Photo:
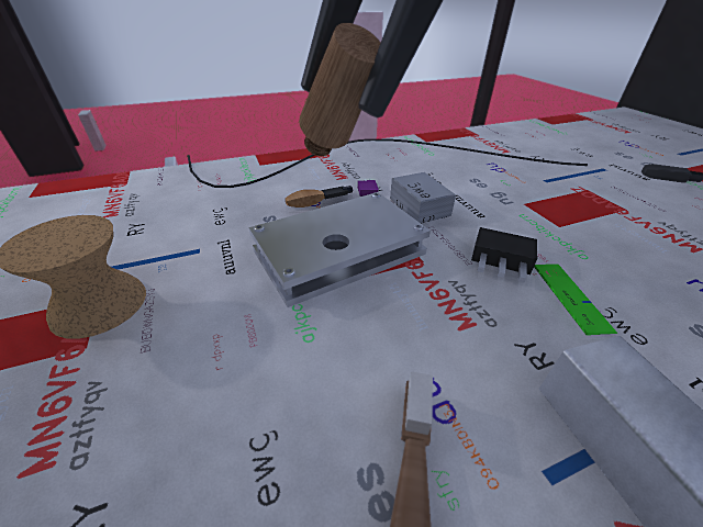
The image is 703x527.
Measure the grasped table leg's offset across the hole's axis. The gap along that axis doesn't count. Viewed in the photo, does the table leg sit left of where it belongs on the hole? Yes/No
Yes

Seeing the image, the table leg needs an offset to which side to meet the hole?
The right

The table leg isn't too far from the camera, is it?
Yes, it is.

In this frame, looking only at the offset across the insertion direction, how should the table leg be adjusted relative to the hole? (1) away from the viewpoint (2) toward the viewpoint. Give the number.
2

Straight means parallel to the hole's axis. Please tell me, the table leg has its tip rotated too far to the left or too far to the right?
Too far to the left.

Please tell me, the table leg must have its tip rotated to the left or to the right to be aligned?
To the right.

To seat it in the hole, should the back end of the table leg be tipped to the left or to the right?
left

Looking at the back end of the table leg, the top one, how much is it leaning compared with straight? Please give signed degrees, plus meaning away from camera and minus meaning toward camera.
-27°
